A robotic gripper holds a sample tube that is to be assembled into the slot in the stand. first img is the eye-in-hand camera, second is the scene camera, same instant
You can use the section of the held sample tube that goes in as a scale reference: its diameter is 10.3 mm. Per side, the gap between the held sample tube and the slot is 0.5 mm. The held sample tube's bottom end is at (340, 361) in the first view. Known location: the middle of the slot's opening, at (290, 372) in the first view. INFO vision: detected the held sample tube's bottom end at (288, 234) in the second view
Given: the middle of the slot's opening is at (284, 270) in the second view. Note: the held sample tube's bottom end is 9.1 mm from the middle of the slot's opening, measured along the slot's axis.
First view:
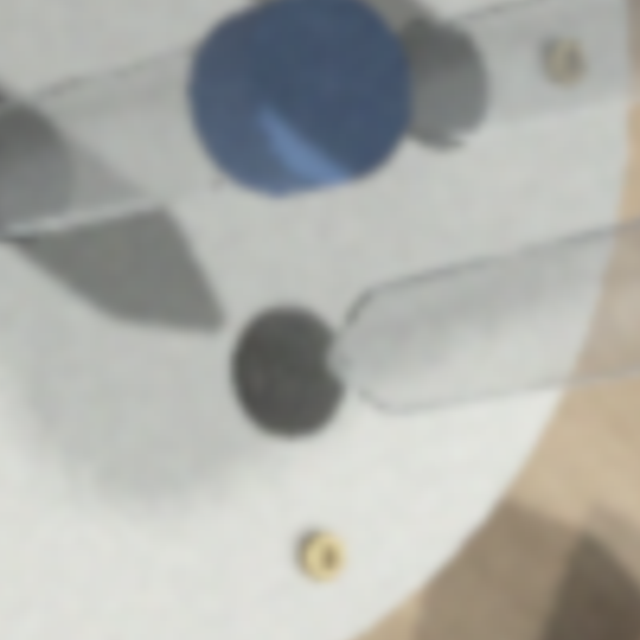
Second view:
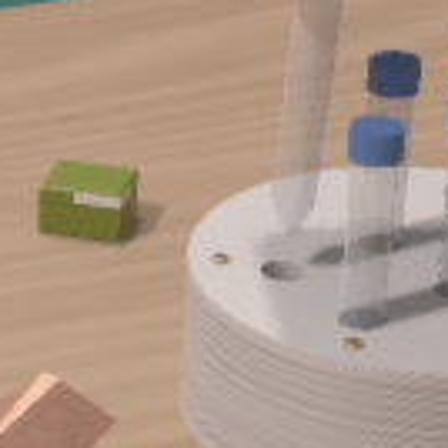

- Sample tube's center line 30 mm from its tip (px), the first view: (549, 317)
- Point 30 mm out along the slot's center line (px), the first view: (500, 350)
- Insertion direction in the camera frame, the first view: [-0.60, -0.01, 0.80]
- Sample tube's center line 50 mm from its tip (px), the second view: (315, 32)
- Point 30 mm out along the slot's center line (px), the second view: (291, 153)
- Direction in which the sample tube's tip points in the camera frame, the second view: [-0.08, 0.91, 0.42]
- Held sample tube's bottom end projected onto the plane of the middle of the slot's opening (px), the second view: (286, 269)
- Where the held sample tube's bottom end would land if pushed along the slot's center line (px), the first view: (282, 367)
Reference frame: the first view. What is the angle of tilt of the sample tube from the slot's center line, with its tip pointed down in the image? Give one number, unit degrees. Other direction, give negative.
3
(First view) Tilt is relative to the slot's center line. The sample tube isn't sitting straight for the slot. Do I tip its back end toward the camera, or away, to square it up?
Away
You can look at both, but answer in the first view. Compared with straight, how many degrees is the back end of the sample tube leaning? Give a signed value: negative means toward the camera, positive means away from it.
-2°
